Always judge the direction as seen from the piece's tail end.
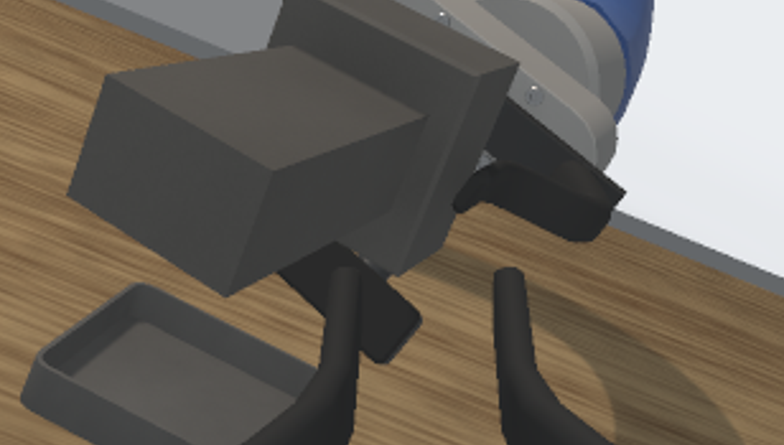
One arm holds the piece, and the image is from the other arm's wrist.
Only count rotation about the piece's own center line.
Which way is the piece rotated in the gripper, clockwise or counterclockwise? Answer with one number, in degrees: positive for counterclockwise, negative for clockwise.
-13
